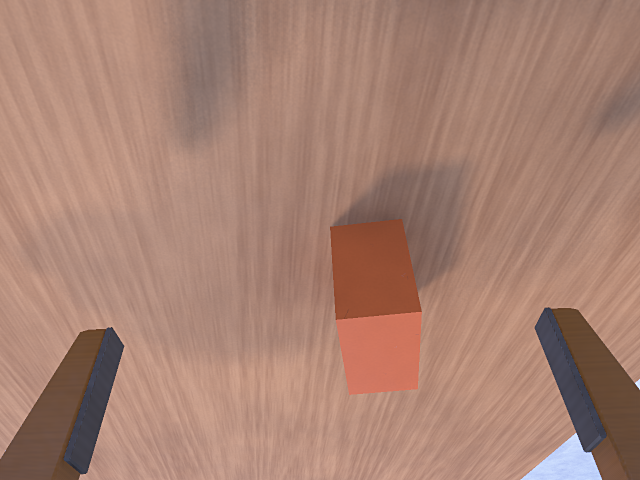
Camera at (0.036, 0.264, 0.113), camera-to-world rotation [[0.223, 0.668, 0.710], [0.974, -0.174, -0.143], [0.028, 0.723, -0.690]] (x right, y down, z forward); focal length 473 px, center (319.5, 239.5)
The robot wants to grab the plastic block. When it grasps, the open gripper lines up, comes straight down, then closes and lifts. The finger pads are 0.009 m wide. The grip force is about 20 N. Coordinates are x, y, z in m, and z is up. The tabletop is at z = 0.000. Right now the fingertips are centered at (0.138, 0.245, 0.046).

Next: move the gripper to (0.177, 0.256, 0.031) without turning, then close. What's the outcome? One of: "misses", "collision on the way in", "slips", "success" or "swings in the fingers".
success

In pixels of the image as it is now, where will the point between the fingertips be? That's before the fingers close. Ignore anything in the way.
(383, 348)

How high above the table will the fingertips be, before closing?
0.031 m

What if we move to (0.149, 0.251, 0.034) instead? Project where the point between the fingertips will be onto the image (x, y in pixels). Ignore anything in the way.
(354, 309)

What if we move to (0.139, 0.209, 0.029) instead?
(207, 297)

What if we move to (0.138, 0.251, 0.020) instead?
(344, 248)

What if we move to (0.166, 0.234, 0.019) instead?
(309, 308)
